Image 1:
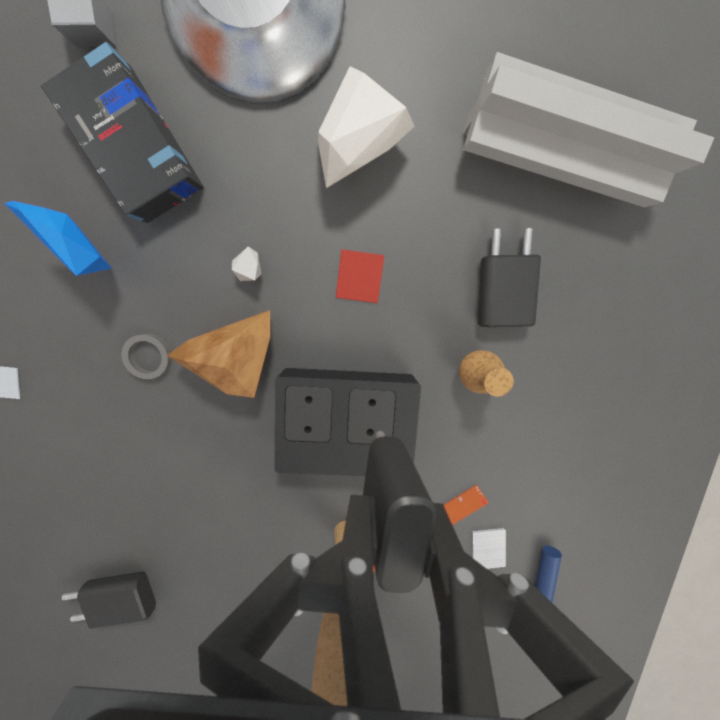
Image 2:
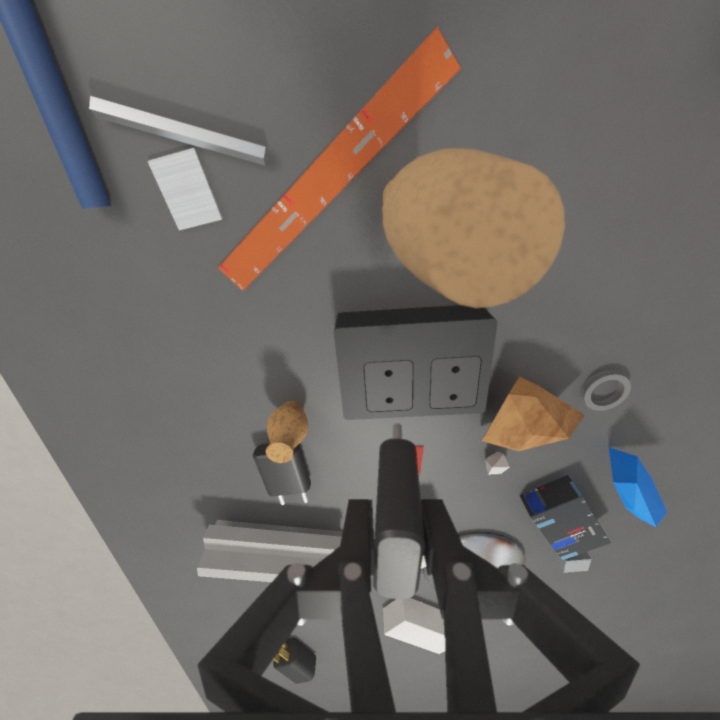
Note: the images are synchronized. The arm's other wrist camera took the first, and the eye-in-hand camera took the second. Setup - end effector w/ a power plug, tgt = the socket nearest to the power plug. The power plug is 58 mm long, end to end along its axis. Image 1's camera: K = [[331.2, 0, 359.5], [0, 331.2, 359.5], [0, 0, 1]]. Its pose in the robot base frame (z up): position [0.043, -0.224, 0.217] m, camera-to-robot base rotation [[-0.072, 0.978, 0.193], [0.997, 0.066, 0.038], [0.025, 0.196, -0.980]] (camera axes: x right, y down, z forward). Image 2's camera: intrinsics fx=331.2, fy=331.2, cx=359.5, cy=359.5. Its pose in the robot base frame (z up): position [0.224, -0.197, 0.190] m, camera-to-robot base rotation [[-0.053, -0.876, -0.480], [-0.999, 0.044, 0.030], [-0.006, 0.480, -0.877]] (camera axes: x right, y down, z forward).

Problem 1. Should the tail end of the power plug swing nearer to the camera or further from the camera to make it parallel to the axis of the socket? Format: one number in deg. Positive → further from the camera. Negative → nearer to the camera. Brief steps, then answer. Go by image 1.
If it were straight, the power plug would be seen about 27° from end-on
It's seen about 30° from end-on
Its tail end leans 30 - 27 = 3° further from the camera, so its tip points nearer to the camera
So: -3
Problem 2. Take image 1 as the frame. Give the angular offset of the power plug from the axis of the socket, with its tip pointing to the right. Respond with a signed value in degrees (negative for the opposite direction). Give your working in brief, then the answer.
Tip at (376, 453)
50 mm back along its center line: (401, 530)
If it were straight, that would be at (388, 527)
The difference has a component of 11.8 px to the right
At about 3.1 px/mm, that's 11.8 / 3.1 = 3.8 mm
Its tail end leans asin(3.8 / 50) = 4° that way, so its tip points to the left
So: -4
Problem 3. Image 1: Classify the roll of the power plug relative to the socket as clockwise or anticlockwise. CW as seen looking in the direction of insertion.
Clockwise
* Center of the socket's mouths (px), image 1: (371, 417)
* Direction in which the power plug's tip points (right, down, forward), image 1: [-0.11, -0.23, 0.97]
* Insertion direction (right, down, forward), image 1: [-0.02, -0.20, 0.98]
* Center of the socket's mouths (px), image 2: (389, 387)
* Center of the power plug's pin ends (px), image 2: (396, 442)
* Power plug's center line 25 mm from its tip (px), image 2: (396, 485)
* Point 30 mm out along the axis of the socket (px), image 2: (393, 419)
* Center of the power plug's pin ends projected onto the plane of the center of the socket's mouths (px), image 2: (389, 387)
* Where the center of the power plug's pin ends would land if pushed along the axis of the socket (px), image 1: (371, 417)
